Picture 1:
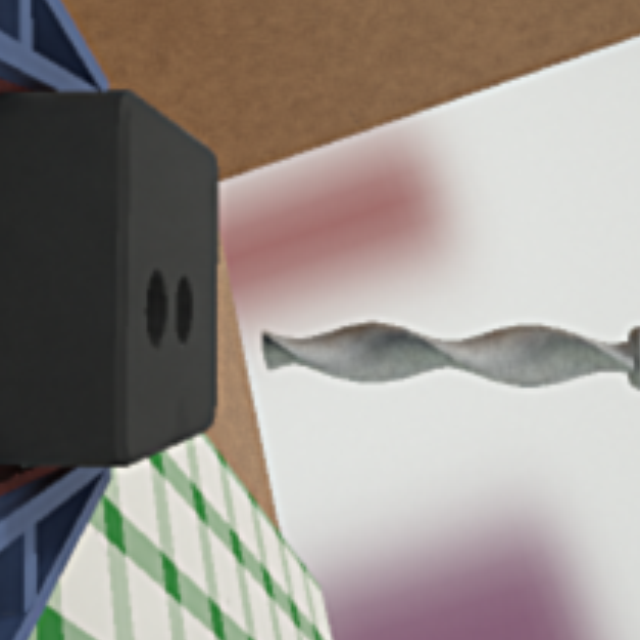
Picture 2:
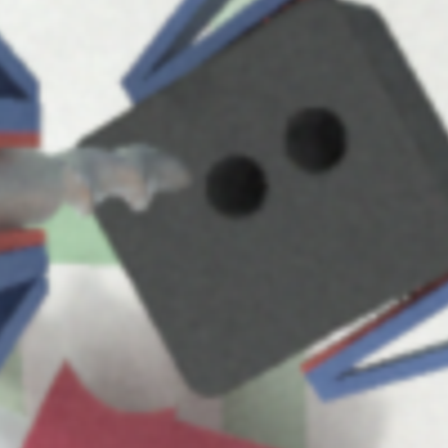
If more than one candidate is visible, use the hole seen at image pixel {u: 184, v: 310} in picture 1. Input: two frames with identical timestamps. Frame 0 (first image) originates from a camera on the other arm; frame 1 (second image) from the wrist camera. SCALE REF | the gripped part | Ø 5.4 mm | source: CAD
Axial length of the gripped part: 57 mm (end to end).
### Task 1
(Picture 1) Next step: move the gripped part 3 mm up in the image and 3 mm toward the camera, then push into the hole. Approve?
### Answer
No. Tilt the gripped part's tail end 2.9° away from the camera, pivoting on its leading end. Then make that move, and push it straight in.
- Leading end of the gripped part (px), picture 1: [266, 350]
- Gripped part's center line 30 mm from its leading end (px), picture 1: [614, 357]
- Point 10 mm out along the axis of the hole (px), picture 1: [297, 311]
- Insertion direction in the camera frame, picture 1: [-0.99, 0.00, 0.15]
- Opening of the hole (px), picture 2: [235, 186]
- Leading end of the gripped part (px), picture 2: [163, 175]
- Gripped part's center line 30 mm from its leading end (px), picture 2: [38, 186]
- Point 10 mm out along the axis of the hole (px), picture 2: [203, 193]
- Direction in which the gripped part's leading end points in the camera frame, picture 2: [0.23, -0.03, 0.97]
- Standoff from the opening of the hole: 7 mm
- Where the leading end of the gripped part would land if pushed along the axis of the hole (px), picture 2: [187, 171]
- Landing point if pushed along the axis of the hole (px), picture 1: [193, 350]
